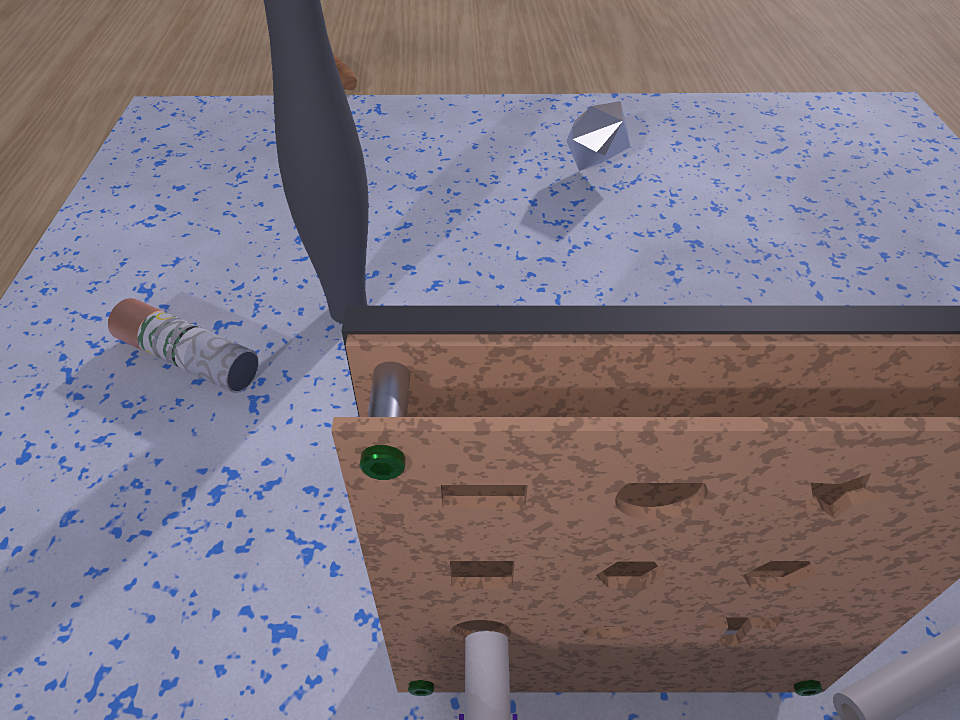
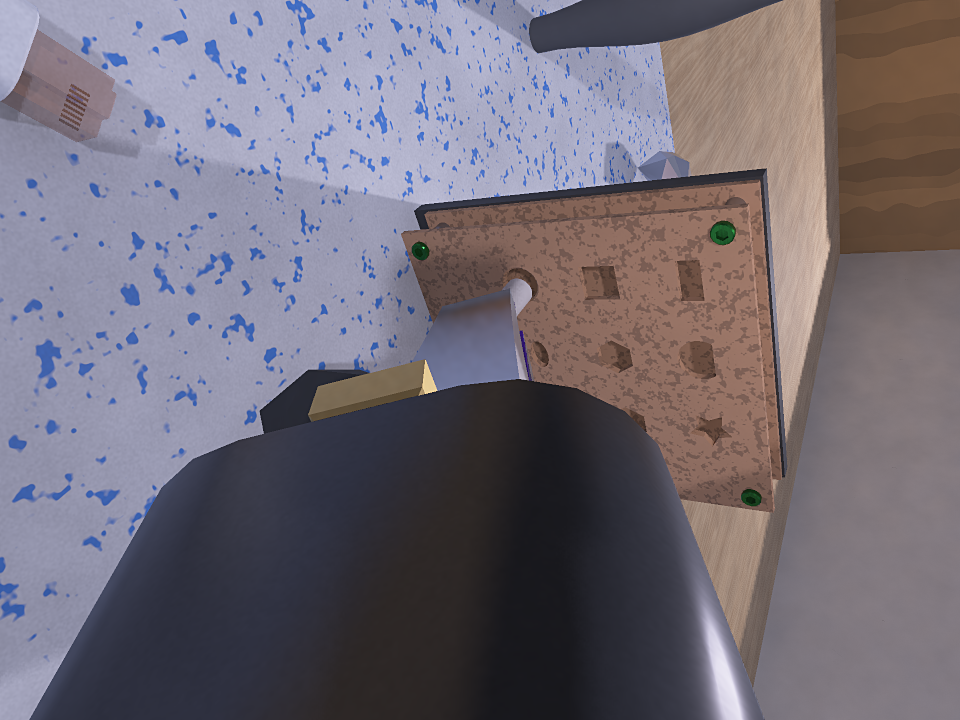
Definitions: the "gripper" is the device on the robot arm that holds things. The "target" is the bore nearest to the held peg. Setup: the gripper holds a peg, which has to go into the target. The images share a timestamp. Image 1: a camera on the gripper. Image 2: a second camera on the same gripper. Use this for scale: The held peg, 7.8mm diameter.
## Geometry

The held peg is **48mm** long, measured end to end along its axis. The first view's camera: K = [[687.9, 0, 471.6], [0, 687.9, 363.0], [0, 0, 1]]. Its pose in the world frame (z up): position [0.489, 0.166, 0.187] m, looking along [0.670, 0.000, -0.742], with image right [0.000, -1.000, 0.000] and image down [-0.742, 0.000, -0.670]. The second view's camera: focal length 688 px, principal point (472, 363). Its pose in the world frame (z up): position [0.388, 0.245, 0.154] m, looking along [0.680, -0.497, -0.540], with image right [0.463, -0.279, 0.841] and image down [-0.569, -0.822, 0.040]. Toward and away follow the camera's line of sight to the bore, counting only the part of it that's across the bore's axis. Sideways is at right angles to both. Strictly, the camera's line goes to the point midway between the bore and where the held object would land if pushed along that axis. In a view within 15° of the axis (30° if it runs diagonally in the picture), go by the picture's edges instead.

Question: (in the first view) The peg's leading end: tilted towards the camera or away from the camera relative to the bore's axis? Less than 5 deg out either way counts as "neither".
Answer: neither
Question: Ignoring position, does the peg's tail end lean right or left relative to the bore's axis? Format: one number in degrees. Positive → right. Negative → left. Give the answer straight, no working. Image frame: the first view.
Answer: -0.1
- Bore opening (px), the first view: (480, 631)
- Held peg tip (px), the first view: (486, 639)
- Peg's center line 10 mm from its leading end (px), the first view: (487, 698)
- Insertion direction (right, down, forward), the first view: [0.00, -0.74, 0.67]
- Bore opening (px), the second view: (520, 285)
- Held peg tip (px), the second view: (519, 290)
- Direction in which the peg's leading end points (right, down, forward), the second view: [0.46, -0.57, 0.68]
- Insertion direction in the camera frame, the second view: [0.46, -0.57, 0.68]
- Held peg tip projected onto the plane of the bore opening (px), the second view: (521, 288)
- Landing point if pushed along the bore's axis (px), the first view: (486, 631)
